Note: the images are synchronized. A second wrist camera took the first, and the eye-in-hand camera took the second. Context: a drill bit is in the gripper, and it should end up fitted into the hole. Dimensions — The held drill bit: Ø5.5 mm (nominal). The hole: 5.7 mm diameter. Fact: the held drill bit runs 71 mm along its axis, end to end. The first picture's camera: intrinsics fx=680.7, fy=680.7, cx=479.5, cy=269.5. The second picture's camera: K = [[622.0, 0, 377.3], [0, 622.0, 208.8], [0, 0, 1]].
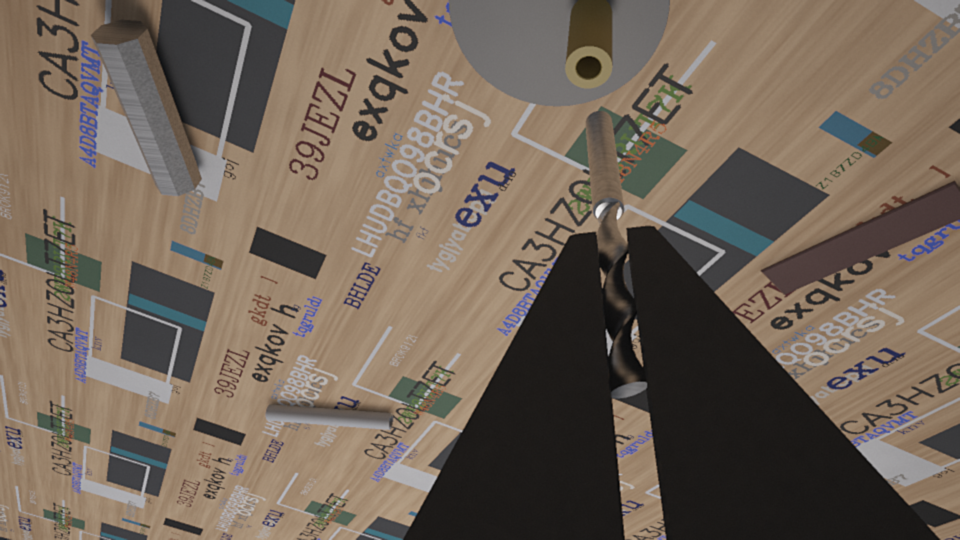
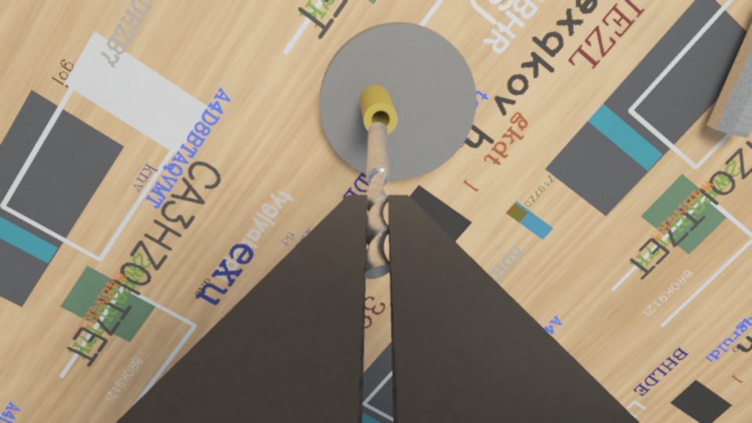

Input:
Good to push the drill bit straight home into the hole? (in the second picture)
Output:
Not yet. Tilt the drill bit's tail end 6 degrees right and 3 degrees toward the camera, pivoting on its leading end. Move the drill bit 2 mm right and 3 mm away from the camera. Then slide it straight in.
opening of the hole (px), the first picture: [588, 67]
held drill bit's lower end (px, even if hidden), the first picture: [598, 121]
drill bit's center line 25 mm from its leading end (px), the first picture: [606, 189]
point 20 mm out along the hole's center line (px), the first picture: [586, 117]
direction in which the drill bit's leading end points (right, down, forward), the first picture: [0.07, -0.66, 0.75]
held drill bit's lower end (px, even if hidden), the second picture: [377, 130]
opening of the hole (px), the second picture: [380, 119]
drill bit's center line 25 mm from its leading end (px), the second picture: [377, 166]
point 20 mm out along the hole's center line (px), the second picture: [386, 138]
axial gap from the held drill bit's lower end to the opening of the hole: 19 mm
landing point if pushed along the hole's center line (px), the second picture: [373, 113]
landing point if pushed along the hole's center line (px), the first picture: [599, 74]
